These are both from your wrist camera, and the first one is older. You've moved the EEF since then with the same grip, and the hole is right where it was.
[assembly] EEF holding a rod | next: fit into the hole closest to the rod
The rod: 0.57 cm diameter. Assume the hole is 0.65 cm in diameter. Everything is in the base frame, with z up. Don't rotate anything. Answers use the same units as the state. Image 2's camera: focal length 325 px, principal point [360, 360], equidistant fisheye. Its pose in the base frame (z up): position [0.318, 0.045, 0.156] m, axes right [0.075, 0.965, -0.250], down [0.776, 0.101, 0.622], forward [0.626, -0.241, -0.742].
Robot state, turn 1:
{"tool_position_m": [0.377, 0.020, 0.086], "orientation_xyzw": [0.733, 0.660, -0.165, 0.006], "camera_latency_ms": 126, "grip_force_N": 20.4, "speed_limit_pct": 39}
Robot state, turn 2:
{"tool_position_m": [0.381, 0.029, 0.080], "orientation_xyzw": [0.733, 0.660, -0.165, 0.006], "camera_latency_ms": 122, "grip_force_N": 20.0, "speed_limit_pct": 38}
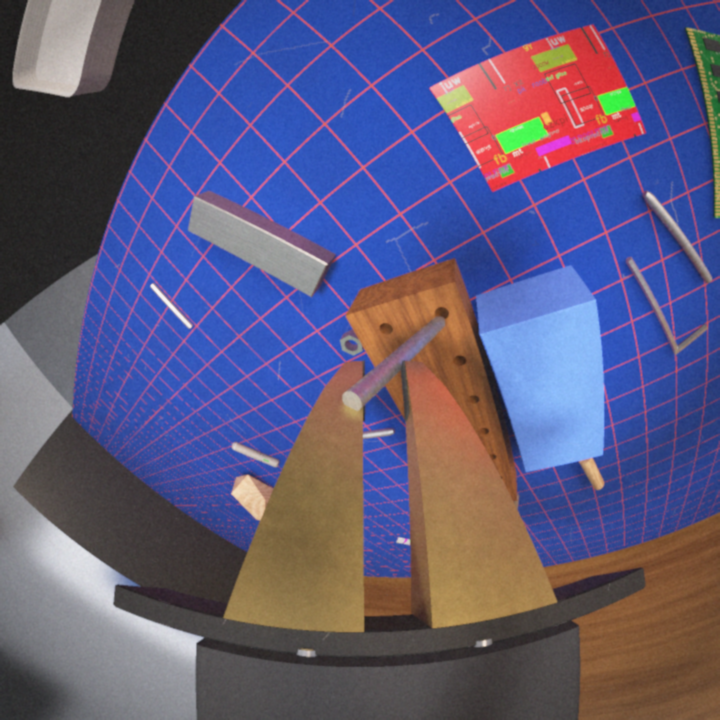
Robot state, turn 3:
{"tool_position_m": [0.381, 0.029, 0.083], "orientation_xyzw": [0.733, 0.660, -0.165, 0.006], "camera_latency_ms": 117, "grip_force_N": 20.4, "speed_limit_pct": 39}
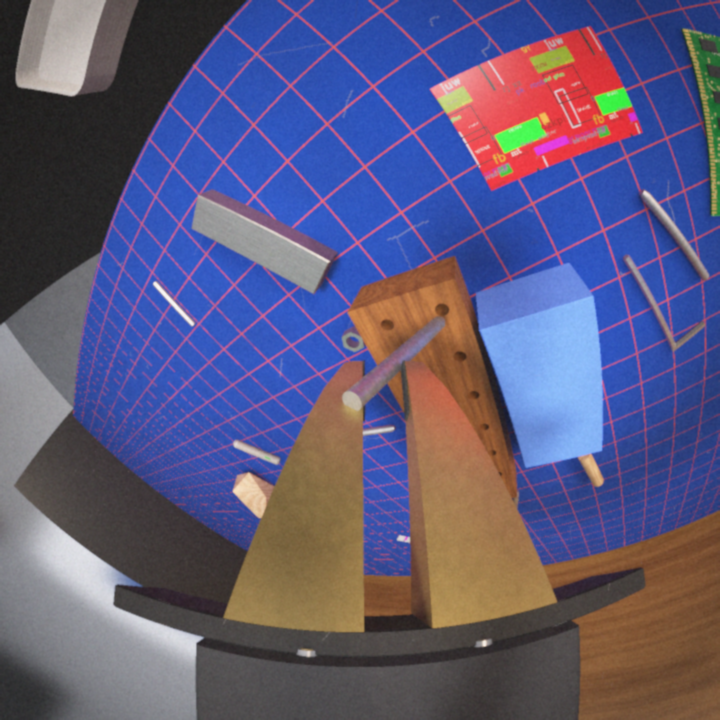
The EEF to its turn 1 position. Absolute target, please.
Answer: [0.377, 0.020, 0.086]

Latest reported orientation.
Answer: [0.733, 0.660, -0.165, 0.006]

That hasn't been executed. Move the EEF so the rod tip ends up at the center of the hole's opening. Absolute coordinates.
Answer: [0.382, 0.029, 0.073]
